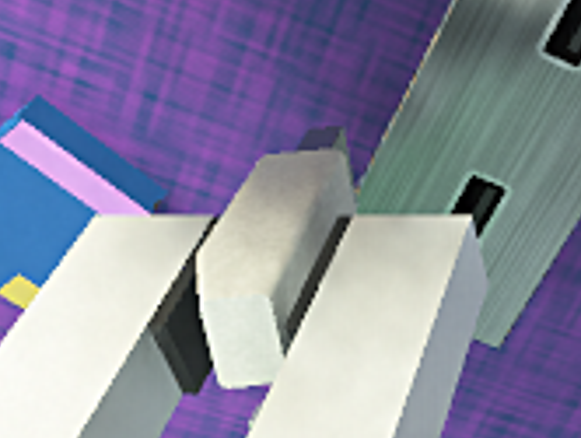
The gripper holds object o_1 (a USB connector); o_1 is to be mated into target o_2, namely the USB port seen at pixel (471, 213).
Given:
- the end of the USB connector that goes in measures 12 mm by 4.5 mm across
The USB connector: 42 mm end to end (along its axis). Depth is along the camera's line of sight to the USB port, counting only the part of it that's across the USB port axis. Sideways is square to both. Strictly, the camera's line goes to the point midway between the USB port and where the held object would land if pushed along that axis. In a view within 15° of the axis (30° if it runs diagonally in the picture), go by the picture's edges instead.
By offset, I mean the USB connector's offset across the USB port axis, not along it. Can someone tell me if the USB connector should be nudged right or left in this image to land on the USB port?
It should be nudged right.
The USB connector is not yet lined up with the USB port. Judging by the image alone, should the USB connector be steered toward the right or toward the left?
Toward the right
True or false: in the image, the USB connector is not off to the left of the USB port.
False
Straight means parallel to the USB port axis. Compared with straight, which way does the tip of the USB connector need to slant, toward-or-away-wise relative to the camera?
Toward the camera
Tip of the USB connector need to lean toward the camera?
Yes
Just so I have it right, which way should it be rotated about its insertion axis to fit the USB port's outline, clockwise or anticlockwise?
Clockwise
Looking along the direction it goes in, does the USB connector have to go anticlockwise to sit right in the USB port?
No
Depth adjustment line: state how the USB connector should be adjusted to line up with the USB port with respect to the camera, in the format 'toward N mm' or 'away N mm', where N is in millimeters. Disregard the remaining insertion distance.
away 1.6 mm
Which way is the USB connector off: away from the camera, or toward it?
toward
